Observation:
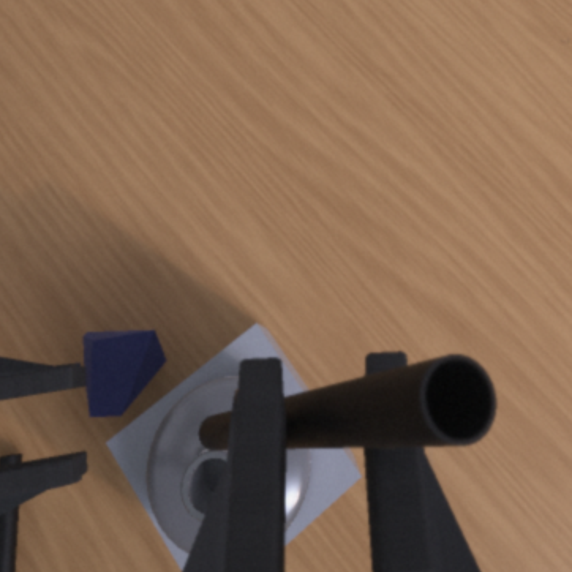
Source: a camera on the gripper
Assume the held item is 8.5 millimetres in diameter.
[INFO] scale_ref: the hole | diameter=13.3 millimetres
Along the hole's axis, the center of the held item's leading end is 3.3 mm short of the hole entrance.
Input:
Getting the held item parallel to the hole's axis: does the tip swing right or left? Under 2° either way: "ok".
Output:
Right
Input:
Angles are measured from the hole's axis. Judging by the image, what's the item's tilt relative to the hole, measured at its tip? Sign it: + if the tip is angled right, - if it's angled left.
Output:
-16°
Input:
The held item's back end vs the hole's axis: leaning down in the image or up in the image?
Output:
Up
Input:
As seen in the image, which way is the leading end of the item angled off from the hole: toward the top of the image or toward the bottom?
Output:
bottom
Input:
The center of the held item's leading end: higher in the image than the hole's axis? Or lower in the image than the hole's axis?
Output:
Higher
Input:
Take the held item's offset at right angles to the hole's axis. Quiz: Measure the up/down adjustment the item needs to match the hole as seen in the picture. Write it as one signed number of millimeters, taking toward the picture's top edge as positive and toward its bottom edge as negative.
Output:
-13.0 mm
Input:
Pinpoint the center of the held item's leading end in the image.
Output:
(214, 432)
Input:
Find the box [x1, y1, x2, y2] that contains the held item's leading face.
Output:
[198, 414, 230, 450]
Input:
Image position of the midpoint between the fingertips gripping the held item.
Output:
(324, 397)
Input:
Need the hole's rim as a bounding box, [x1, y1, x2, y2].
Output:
[187, 458, 238, 515]
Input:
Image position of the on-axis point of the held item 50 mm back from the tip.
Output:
(252, 427)
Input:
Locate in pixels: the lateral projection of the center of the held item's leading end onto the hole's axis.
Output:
(211, 488)
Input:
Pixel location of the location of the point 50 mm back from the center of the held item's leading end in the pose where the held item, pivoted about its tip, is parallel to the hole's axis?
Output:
(184, 455)
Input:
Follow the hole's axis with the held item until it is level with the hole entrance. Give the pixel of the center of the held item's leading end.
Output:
(216, 431)
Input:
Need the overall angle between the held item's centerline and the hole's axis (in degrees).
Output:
17°
